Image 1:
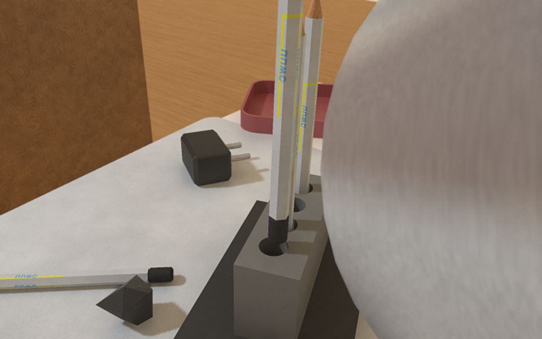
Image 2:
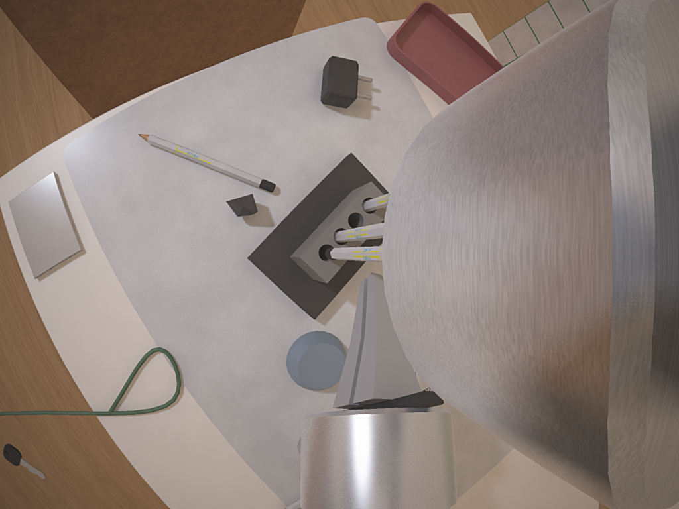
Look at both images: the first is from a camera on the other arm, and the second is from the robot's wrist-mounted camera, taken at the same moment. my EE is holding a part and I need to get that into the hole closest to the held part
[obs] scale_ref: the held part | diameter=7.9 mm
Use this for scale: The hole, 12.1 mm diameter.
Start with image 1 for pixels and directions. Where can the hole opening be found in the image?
[273, 246]
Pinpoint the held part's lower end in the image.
[277, 239]
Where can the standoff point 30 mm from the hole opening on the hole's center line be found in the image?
[276, 183]
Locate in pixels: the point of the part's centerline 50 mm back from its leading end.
[284, 126]
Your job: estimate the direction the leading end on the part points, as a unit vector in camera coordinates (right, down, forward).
[-0.04, 0.86, 0.51]
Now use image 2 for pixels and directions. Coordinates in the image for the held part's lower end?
[330, 253]
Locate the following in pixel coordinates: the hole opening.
[326, 252]
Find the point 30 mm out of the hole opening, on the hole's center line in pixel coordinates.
[340, 252]
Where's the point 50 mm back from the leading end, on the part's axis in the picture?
[356, 254]
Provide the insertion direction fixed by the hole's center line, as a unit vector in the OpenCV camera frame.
[-0.32, 0.00, 0.95]
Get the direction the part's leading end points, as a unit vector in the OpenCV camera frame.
[-0.32, 0.00, 0.95]
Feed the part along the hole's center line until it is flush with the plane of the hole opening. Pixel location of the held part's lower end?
[328, 253]
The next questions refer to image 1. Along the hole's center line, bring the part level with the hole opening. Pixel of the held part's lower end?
[277, 246]
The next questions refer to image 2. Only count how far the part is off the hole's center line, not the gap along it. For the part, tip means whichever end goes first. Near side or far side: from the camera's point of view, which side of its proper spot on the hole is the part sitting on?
Far side
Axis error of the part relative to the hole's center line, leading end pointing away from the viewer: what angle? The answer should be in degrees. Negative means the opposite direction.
0.0
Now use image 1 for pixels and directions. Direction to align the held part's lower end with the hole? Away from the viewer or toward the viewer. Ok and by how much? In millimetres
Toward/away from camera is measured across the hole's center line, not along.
0 mm
